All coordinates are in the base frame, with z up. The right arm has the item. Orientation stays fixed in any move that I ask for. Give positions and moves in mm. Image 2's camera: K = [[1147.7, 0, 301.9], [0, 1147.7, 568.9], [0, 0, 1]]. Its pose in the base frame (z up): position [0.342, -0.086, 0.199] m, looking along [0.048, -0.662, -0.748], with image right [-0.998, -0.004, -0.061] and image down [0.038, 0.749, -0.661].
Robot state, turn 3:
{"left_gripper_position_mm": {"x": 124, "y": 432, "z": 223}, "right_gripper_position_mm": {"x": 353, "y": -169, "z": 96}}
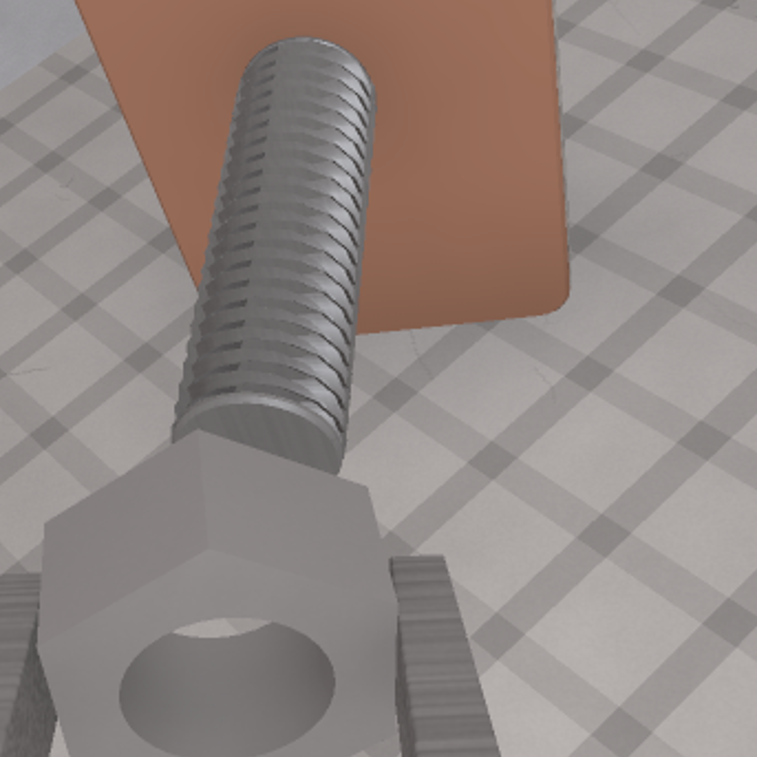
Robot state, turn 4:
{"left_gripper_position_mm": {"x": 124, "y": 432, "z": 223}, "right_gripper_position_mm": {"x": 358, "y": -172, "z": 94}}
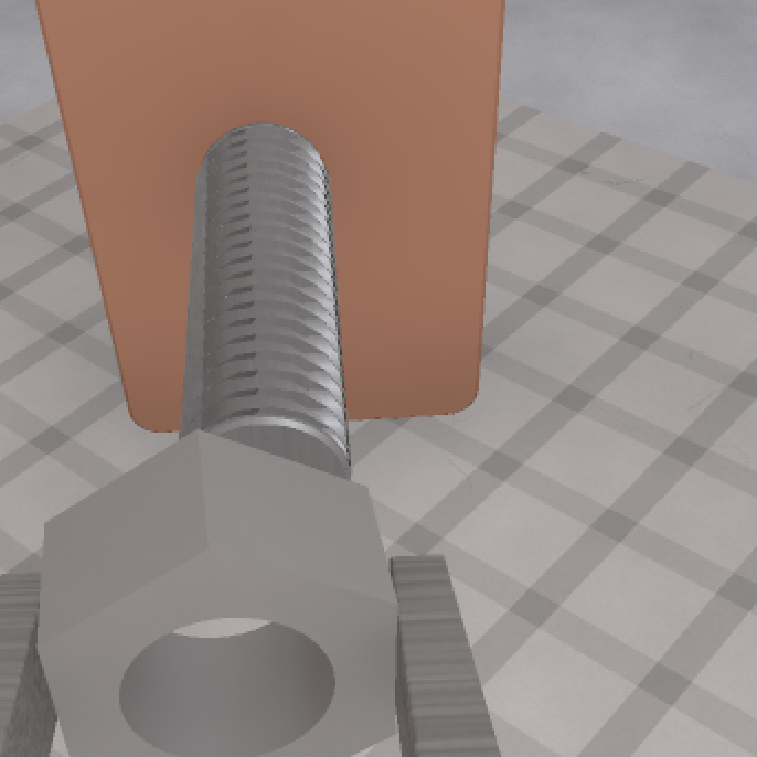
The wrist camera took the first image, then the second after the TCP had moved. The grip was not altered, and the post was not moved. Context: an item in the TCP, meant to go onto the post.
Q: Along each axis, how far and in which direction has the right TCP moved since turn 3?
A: {"x": 5, "y": -3, "z": -2}

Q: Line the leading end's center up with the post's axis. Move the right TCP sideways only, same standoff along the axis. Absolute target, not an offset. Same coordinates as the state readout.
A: {"x": 352, "y": -172, "z": 94}
